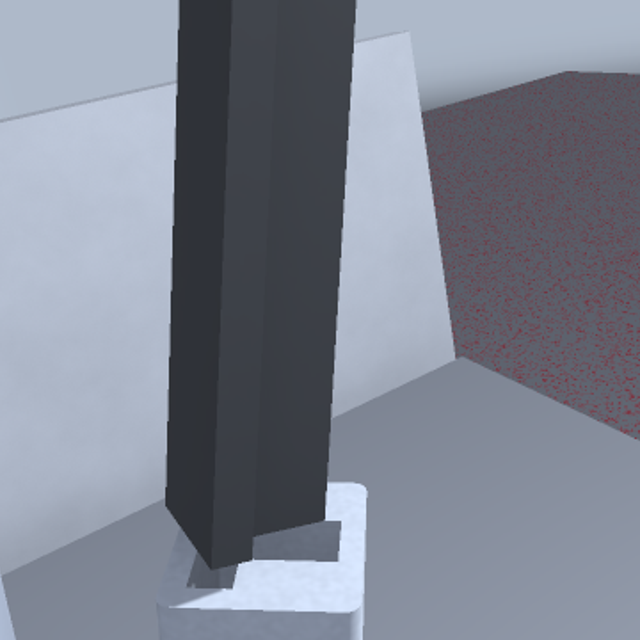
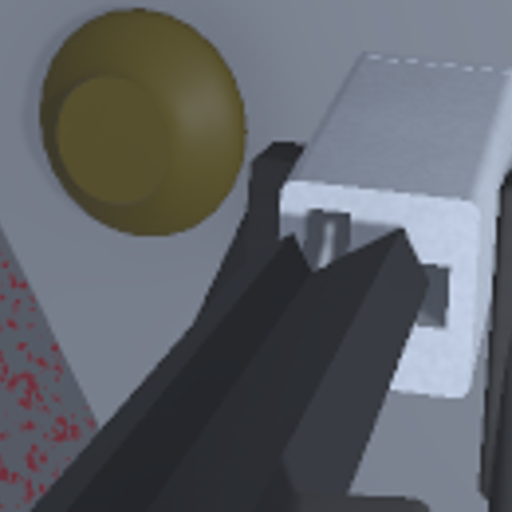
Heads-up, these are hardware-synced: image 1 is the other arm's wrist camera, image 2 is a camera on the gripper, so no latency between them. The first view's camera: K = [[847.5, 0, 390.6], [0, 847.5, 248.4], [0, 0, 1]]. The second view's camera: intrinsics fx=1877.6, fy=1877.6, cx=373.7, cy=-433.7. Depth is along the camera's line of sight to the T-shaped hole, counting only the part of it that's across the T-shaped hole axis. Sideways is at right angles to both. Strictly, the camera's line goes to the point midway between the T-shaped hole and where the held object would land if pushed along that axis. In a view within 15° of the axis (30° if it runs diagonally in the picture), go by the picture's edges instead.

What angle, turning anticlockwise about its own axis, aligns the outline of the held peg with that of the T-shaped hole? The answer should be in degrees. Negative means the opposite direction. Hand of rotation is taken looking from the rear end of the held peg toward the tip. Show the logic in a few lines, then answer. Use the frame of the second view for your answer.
Across its tip, its midline runs from (320, 218) to (384, 356)
Matched to the T-shaped hole, that would run from (358, 211) to (346, 363)
So it's rolled about 31° anticlockwise
So: -31
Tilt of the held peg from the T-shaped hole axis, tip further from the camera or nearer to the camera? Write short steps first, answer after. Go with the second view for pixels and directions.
If it were straight, the held peg would be seen about 26° from end-on
It's seen about 14° from end-on
Its rear end leans 26 - 14 = 12° nearer to the camera, so its tip points further from the camera
So: Further
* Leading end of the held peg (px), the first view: (252, 521)
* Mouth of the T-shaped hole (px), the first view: (270, 538)
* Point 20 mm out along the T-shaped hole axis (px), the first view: (266, 327)
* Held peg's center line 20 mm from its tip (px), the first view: (262, 292)
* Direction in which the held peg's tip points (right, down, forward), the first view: [-0.07, 0.98, 0.17]
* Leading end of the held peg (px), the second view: (352, 286)
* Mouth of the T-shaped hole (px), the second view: (374, 288)
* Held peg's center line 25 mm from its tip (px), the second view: (303, 371)
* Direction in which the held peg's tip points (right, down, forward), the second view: [0.11, 0.16, 0.98]
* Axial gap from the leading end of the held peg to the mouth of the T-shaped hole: 1.3 mm
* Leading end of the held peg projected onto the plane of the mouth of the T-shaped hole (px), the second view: (355, 280)
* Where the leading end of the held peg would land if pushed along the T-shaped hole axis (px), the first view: (252, 534)
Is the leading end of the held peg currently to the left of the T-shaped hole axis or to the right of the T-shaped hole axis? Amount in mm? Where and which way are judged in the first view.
Left, 1.5 mm
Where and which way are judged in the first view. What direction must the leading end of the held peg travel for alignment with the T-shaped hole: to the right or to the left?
Right
